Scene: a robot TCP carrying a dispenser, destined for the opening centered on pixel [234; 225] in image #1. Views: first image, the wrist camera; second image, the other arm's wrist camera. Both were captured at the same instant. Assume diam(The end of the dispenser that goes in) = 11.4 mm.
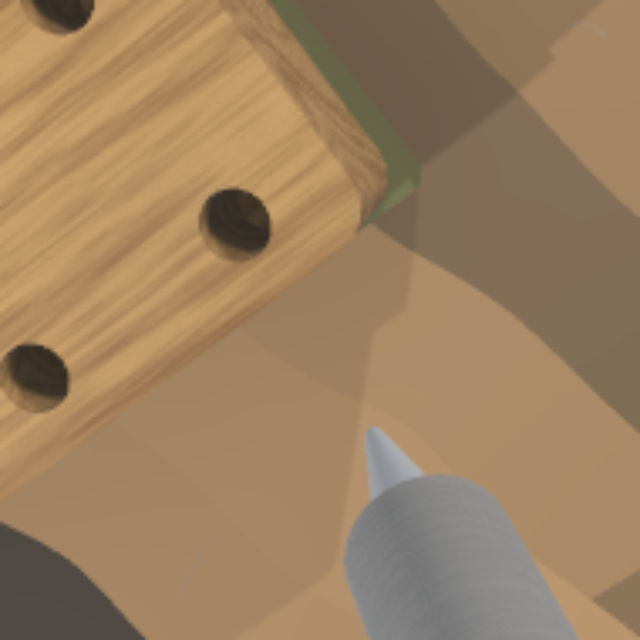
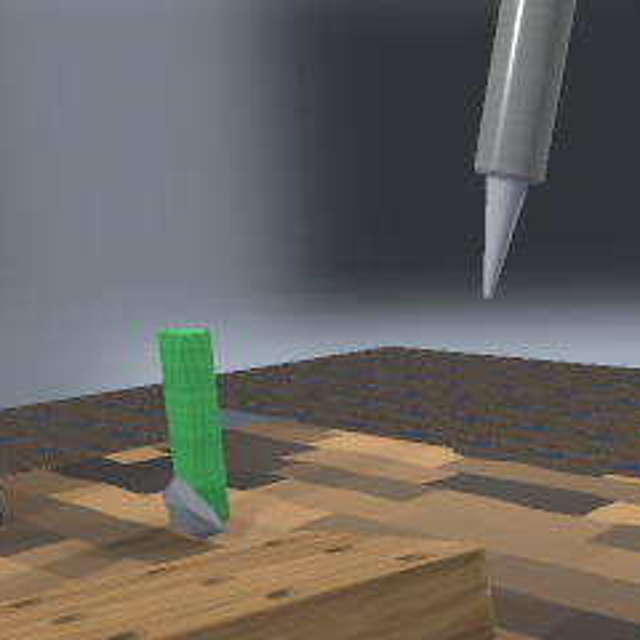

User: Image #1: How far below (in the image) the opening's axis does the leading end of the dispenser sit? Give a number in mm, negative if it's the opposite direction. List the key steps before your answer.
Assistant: Leading end at (373, 435), opening at (234, 225)
Gap along the axis ≈ 71.0 mm
Pushed straight in, it lands at (427, 314)
Its miss has a component of 88.2 px down in the image
Scale that way ≈ 6.15 px/mm
Offset = 88.2 / 6.15 = 14.3 mm
So: 14.3
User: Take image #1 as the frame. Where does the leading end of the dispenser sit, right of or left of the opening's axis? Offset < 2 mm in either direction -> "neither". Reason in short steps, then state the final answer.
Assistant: Leading end at (373, 435), opening at (234, 225)
Gap along the axis ≈ 71.0 mm
Pushed straight in, it lands at (427, 314)
Its miss has a component of 188.4 px right
Scale that way ≈ 6.13 px/mm
Offset = 188.4 / 6.13 = 30.7 mm
So: Right
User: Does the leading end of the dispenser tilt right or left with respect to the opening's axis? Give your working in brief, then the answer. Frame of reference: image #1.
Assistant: Leading end at (373, 435)
30 mm back along its center line: (425, 543)
If it were straight, that would be at (339, 512)
The difference has a component of 82.5 px right
At about 9.16 px/mm, that's 82.5 / 9.16 = 9.0 mm
Its back end leans asin(9.0 / 30) = 17° that way, so its leading end points left
So: Left
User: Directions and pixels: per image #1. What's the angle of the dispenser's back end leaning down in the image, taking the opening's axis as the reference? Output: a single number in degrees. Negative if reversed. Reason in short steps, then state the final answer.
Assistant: Leading end at (373, 435)
30 mm back along its center line: (425, 543)
If it were straight, that would be at (339, 512)
The difference has a component of 35.5 px down in the image
At about 8.72 px/mm, that's 35.5 / 8.72 = 4.1 mm
Its back end leans asin(4.1 / 30) = 8° that way, so its leading end points up in the image
So: 8
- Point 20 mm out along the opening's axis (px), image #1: (208, 247)
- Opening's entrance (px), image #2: (415, 557)
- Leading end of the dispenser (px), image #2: (487, 297)
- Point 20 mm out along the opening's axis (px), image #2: (405, 490)
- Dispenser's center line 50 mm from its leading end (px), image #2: (520, 104)
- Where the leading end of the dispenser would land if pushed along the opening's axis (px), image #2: (522, 550)
